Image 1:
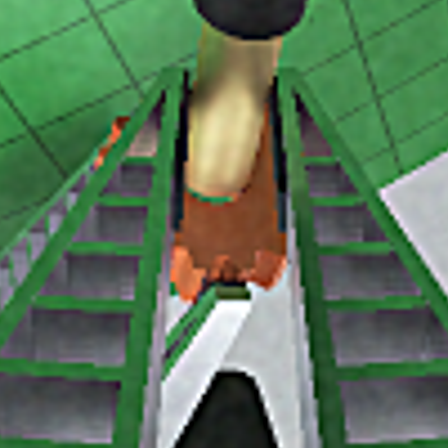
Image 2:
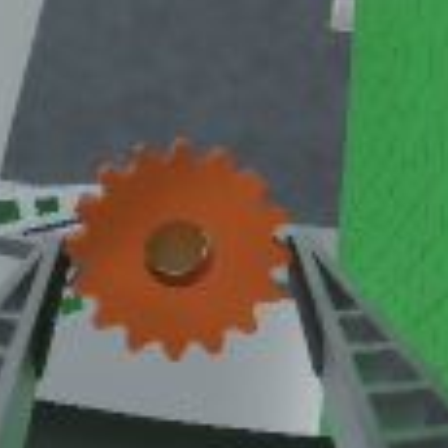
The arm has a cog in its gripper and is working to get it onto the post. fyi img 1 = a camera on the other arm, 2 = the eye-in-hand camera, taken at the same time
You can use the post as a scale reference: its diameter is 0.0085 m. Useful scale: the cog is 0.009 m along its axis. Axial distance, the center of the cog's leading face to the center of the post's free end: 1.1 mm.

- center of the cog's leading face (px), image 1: x=213, y=174
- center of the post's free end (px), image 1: x=215, y=169
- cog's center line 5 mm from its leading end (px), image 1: x=206, y=194
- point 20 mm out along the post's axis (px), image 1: x=198, y=247
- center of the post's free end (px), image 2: x=174, y=240
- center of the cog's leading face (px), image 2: x=175, y=241
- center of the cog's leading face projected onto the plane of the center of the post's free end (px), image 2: x=175, y=240
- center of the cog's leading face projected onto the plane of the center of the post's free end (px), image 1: x=214, y=169
